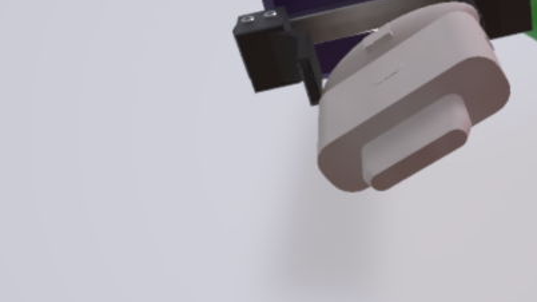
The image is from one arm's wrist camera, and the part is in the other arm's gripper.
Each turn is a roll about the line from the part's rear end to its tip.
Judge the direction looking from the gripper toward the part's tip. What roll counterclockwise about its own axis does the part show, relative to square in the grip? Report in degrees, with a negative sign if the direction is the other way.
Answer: -23

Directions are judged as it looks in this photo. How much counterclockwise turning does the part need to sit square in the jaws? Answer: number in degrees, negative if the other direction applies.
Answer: -23

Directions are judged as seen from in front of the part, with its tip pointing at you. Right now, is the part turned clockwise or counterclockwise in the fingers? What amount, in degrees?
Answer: Counterclockwise, 23 deg

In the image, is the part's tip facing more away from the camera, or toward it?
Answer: Toward

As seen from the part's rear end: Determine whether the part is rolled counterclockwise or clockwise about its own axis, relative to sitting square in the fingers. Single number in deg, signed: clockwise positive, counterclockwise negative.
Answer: 23
